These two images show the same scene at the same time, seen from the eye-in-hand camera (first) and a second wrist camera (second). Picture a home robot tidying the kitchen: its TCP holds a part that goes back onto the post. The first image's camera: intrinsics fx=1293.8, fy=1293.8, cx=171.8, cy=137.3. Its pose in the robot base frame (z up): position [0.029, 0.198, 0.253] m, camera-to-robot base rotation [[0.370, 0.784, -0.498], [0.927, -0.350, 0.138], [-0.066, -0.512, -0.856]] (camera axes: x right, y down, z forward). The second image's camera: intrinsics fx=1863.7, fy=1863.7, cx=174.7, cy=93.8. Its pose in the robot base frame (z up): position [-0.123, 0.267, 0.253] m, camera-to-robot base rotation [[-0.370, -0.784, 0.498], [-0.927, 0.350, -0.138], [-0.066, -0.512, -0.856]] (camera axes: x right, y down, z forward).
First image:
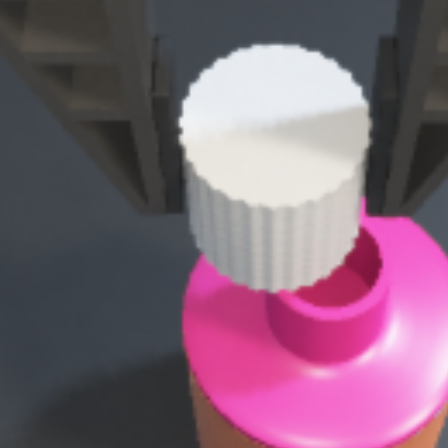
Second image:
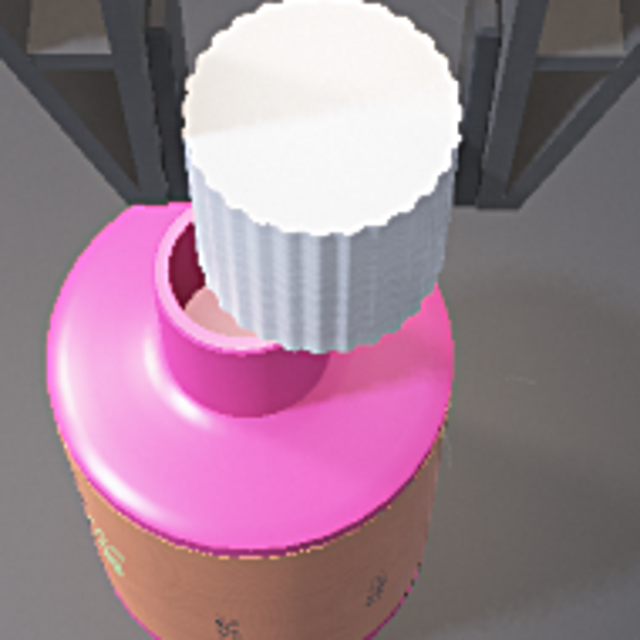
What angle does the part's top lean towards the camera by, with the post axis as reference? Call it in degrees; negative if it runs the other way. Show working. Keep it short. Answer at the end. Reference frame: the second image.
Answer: If it were straight, the part would be seen about 26° from end-on
It's seen about 26° from end-on
Its top leans 26 - 26 = 0°
Answer: 0
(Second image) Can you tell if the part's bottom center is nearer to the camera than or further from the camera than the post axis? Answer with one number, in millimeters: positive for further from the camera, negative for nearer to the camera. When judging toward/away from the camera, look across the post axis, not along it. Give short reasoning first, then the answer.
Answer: The second image: bottom at [320, 239], post at [241, 268]
The first image: bottom at [274, 214], post at [329, 260]
Let g be the gap along the axis, d the offset away from the second image's camera, and s the offset to the right in the second image
s ≈ 8.0 mm
In the second image it looks 2.2 mm out along the axis: 0.43 g + 0.9 d - 0.04 s = 2.2
In the first image it looks 5.7 mm out along the axis: 0.43 g - 0.89 d - 0.13 s = 5.7
Solving: g = 10.8 mm, d = -2.4 mm
Answer: -2.4
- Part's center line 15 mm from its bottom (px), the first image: [274, 162]
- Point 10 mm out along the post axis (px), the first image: [331, 229]
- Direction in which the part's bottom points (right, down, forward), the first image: [0.07, 0.51, 0.86]
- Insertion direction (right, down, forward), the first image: [0.07, 0.51, 0.86]
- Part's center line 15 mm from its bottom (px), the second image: [320, 166]
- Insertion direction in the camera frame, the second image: [0.07, 0.51, 0.86]
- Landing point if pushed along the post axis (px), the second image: [320, 286]
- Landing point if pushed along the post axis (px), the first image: [274, 247]
